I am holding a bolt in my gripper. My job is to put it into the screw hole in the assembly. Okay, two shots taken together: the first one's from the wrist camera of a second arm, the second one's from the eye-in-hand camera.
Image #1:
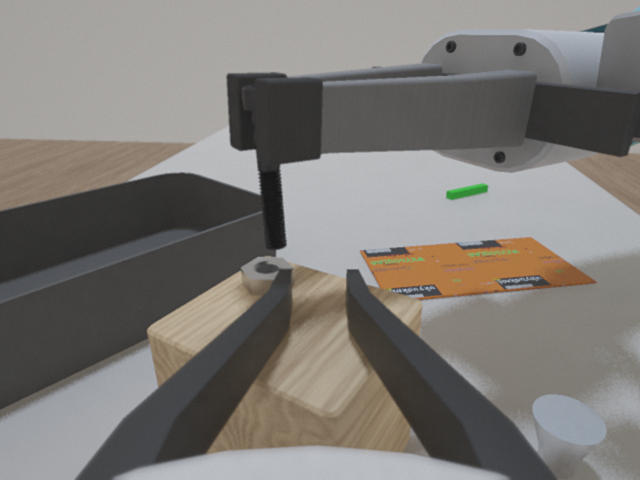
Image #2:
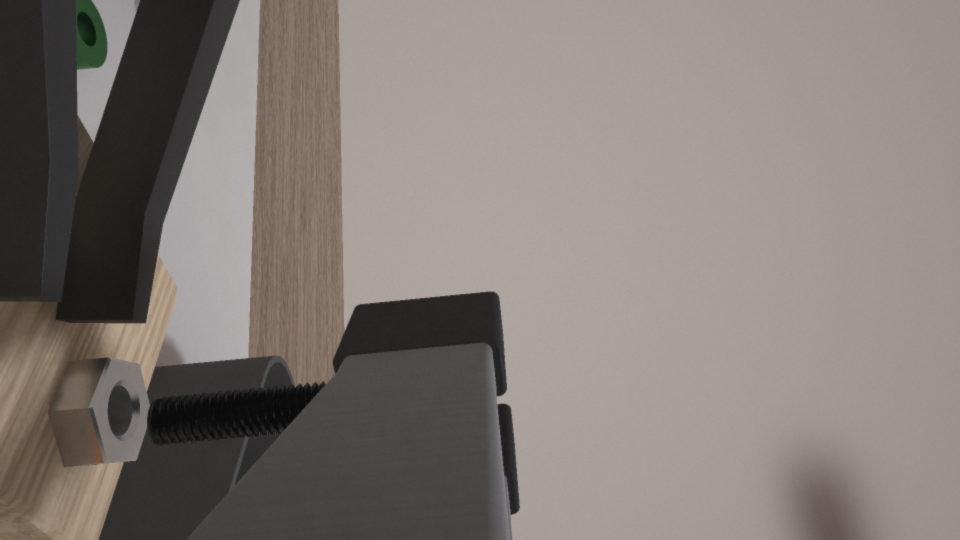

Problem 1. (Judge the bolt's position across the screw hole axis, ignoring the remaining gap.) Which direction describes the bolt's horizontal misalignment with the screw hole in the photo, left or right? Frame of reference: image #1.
Right

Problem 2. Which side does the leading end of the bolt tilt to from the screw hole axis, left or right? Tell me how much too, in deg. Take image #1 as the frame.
Right, 2.0°

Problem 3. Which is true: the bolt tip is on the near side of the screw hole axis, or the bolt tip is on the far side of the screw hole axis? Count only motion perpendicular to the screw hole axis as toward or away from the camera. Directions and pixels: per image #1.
Far side
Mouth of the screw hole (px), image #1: (267, 267)
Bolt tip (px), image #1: (276, 246)
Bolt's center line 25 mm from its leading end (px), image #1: (269, 178)
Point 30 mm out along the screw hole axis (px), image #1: (262, 186)
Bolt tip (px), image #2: (157, 421)
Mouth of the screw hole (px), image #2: (124, 410)
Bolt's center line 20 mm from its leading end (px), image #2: (281, 409)
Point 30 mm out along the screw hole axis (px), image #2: (302, 393)
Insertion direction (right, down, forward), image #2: [-1.00, 0.09, 0.01]
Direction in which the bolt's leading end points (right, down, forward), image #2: [-1.00, 0.09, -0.03]
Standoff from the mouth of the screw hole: 7.1 mm
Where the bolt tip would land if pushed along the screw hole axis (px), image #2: (113, 425)
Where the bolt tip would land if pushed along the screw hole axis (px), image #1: (277, 263)
